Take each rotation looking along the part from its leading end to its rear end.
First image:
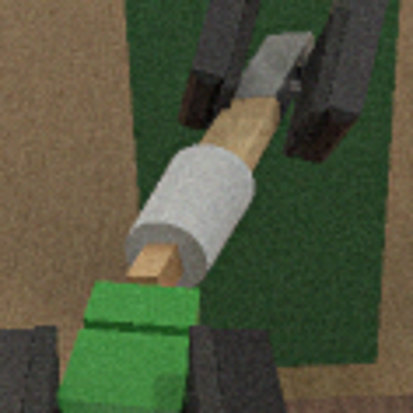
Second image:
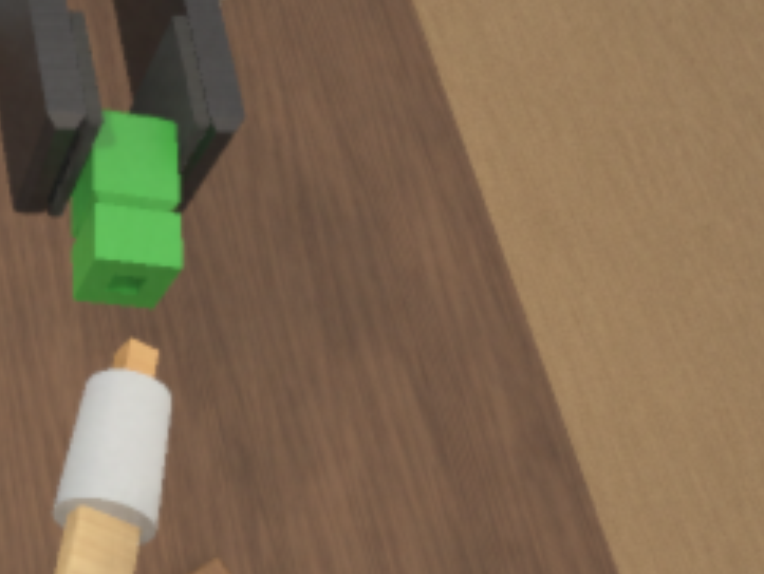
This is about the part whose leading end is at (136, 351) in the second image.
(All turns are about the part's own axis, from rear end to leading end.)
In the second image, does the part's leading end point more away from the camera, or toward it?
away
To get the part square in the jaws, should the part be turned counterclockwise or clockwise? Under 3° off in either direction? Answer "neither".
clockwise
